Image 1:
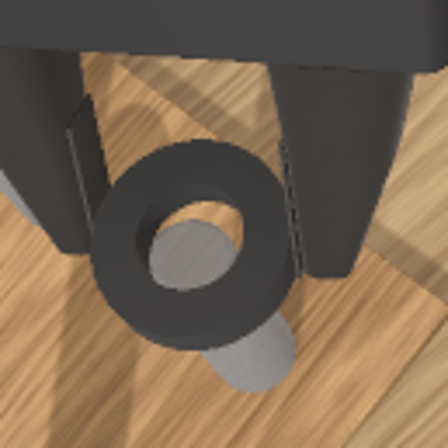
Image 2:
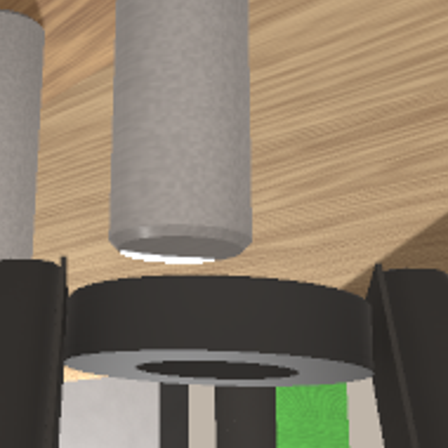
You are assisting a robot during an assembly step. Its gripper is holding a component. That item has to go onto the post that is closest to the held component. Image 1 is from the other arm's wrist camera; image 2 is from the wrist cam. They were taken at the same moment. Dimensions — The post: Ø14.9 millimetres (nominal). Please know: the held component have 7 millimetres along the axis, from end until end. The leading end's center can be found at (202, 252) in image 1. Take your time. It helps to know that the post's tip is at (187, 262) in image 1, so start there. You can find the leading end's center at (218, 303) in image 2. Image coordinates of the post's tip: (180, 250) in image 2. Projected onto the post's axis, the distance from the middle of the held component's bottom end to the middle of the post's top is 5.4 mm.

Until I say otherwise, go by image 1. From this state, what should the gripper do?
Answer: Move the component 3.9 mm to the left. Then guide it straight on.
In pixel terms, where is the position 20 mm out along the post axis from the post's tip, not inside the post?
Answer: (149, 212)
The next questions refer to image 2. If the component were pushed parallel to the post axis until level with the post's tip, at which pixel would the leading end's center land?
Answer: (217, 251)
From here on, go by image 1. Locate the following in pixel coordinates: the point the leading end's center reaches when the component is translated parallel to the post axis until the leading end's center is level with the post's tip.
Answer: (211, 265)
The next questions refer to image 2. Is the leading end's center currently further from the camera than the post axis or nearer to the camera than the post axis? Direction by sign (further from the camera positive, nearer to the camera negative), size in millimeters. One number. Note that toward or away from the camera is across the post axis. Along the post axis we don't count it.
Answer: +0.4
